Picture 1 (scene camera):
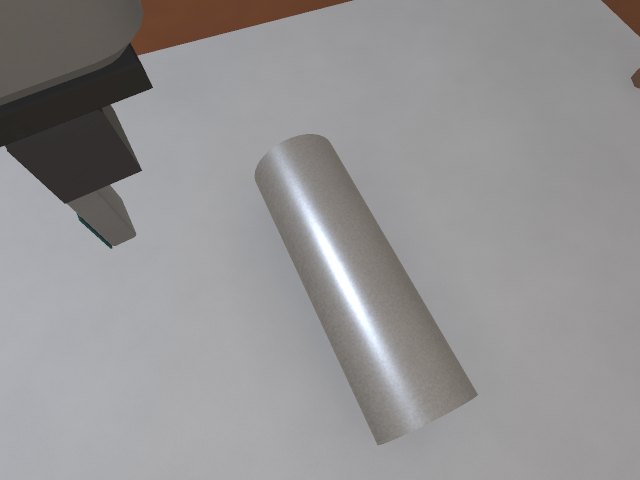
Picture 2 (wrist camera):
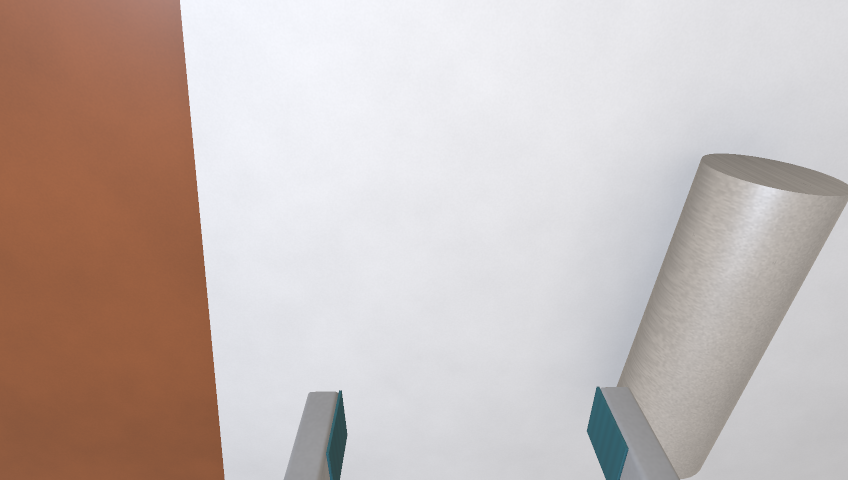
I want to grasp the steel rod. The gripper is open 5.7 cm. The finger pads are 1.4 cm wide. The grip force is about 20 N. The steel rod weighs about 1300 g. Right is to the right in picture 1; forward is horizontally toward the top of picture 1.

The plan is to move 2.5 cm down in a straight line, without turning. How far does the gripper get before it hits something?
All the way
